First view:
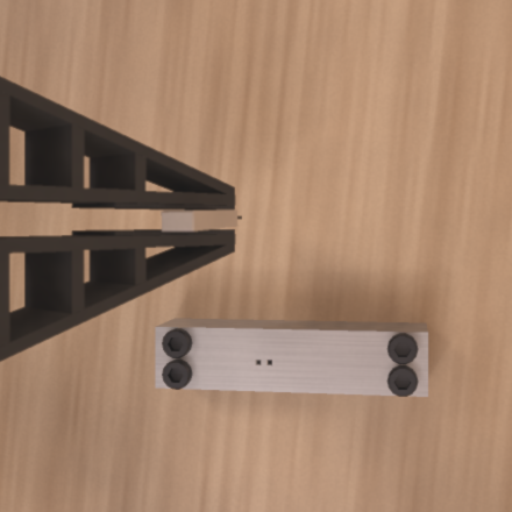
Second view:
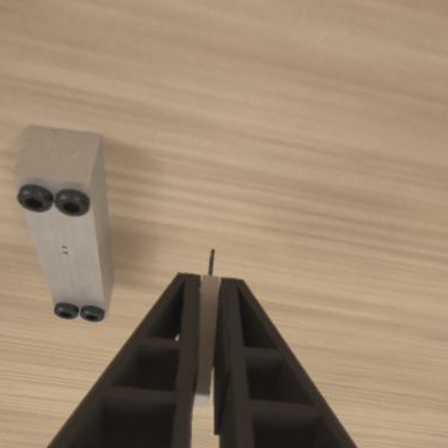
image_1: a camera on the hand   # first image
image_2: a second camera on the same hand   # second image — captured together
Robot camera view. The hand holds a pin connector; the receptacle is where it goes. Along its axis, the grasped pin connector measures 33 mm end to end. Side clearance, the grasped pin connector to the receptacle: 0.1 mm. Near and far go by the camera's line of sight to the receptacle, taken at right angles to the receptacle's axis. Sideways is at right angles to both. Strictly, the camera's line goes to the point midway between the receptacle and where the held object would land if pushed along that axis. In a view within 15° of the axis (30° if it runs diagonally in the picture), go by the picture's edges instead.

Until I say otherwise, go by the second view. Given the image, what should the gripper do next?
Swing the pin connector's rear end 3° away from the camera, pivoting on its leading end. Shift the pin connector 31.8 mm left and 9.4 mm away from the camera. Then guide it straight in.
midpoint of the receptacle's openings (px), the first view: (264, 362)
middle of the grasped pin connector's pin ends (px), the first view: (235, 217)
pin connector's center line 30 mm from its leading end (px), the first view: (182, 220)
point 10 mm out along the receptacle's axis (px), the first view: (253, 373)
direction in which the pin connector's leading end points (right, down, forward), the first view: [0.18, -0.02, 0.98]
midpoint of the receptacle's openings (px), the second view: (64, 250)
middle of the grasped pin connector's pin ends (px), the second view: (212, 253)
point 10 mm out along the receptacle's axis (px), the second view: (54, 290)
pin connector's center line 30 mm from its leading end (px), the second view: (199, 387)
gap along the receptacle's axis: 0.2 mm
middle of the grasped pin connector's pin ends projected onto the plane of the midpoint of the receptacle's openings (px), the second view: (212, 252)
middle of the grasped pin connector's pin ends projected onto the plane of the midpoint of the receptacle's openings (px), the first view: (235, 217)
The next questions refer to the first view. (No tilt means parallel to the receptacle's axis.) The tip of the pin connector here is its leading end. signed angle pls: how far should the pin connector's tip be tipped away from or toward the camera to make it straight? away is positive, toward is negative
+3°
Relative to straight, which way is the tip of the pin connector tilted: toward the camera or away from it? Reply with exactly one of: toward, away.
toward
